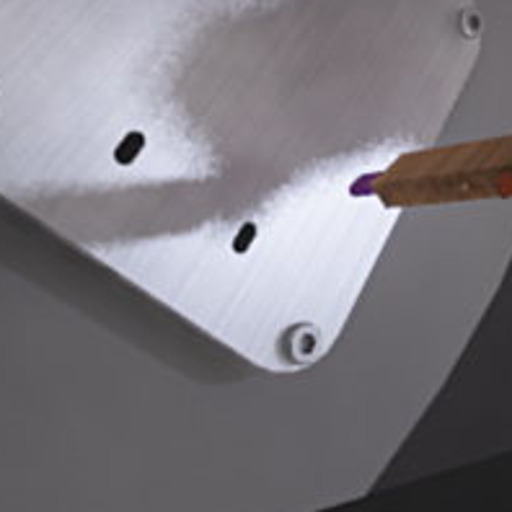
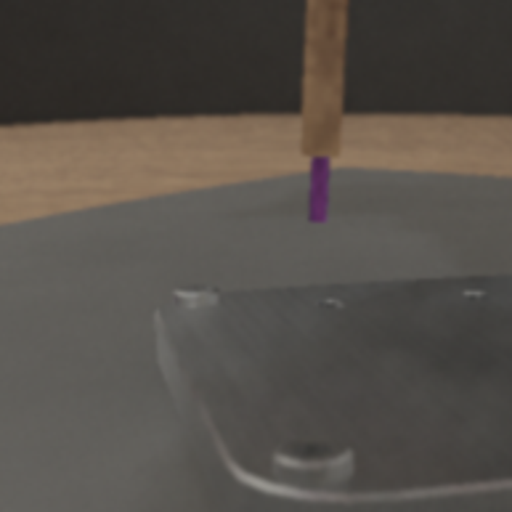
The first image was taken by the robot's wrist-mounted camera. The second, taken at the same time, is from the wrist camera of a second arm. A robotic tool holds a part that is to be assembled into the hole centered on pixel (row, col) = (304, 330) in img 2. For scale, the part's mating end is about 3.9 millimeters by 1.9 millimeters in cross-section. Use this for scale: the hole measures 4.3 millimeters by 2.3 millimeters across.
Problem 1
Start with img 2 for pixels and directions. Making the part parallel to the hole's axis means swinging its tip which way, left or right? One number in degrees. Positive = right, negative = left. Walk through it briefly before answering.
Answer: Tip at (317, 221)
20 mm back along its center line: (326, 32)
If it were straight, that would be at (311, 31)
The difference has a component of 14.7 px right
At about 9.77 px/mm, that's 14.7 / 9.77 = 1.5 mm
Its tail end leans asin(1.5 / 20) = 4° that way, so its tip points left
Answer: 4
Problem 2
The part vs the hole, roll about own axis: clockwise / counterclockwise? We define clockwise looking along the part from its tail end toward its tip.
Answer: clockwise
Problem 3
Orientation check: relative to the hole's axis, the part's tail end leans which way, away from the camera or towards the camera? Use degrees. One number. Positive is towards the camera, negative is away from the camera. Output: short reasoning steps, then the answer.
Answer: If it were straight, the part would be seen about 82° from end-on
It's seen about 85° from end-on
Its tail end leans 85 - 82 = 3° away from the camera, so its tip points towards the camera
Answer: -3
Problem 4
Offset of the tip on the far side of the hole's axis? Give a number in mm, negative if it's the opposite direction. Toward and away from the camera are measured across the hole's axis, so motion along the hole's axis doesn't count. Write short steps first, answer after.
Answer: Img 2: tip at (317, 221), hole at (330, 304)
Img 1: tip at (359, 185), hole at (244, 237)
Let g be the gap along the axis, d the offset away from img 2's camera, and s the offset to the right in img 2
s ≈ -1.1 mm
In img 2 it looks 8.8 mm out along the axis: 0.98 g + 0.21 d = 8.8
In img 1 it looks 13.6 mm out along the axis: 0.56 g - 0.63 d - 0.54 s = 13.6
Solving: g = 11.3 mm, d = -10.6 mm
Answer: -10.6
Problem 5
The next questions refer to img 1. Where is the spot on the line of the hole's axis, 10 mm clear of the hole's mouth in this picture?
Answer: (295, 235)
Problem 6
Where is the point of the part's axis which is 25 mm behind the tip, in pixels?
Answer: (499, 166)
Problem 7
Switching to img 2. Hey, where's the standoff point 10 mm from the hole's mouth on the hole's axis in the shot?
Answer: (328, 219)
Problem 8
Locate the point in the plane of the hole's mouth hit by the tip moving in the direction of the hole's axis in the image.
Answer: (320, 324)
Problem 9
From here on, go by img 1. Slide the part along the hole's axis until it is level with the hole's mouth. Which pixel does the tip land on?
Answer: (302, 190)
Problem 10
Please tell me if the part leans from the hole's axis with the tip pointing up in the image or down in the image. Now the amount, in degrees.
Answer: down, 1 deg
